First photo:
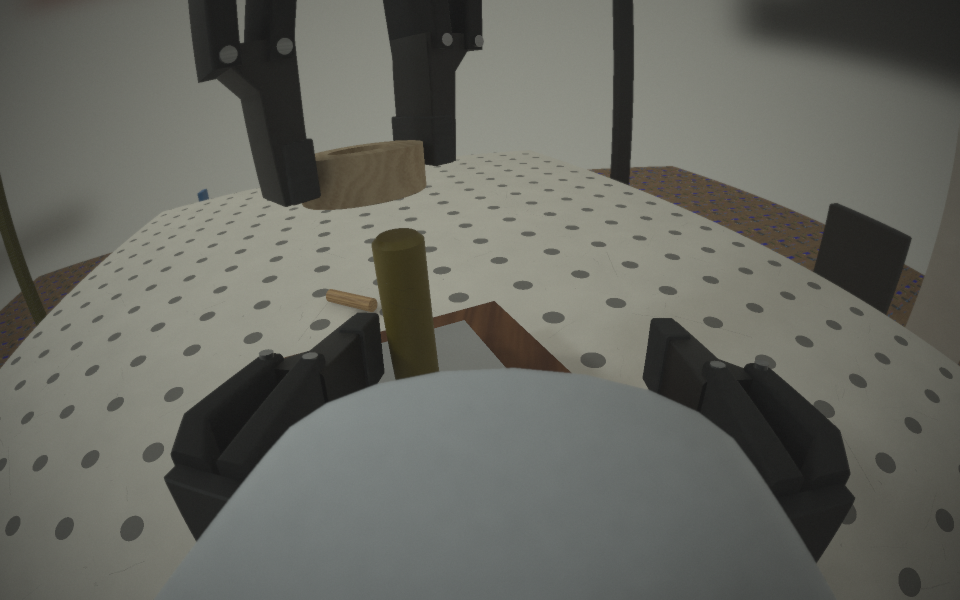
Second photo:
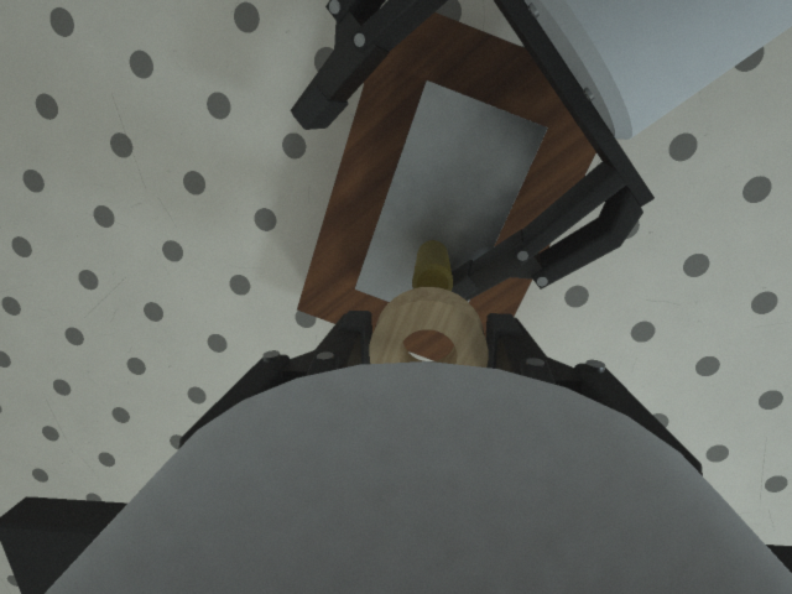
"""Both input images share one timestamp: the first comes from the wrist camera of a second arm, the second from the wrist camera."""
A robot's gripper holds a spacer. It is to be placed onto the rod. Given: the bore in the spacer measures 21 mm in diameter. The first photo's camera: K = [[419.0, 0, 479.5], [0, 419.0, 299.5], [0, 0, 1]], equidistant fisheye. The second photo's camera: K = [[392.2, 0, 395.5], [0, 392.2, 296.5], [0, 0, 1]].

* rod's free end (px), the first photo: (397, 234)
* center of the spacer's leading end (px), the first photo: (364, 193)
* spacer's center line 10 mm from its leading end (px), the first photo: (360, 164)
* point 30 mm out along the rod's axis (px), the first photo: (386, 139)
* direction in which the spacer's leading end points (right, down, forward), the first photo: [0.05, 0.89, 0.45]
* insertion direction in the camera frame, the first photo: [0.04, 0.87, 0.49]
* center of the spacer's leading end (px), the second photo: (428, 337)
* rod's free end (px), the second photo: (432, 284)
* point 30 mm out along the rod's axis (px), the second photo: (432, 309)
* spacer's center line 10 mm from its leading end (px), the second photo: (428, 349)
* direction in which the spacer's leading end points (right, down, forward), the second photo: [0.11, -0.34, 0.94]
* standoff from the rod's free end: 11 mm
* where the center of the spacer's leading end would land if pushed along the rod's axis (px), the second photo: (429, 327)
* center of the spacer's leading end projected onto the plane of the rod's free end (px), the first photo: (368, 223)

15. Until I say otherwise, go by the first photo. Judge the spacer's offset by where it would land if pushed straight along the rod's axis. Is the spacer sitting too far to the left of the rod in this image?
Yes

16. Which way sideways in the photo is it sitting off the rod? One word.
left

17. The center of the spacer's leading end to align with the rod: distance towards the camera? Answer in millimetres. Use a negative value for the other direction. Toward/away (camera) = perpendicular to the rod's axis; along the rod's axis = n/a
17

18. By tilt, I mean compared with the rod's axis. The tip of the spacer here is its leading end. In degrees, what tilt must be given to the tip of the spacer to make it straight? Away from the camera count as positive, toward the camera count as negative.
+2°

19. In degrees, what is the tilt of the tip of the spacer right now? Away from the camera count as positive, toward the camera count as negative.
-2°

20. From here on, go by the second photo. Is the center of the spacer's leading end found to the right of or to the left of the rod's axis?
left
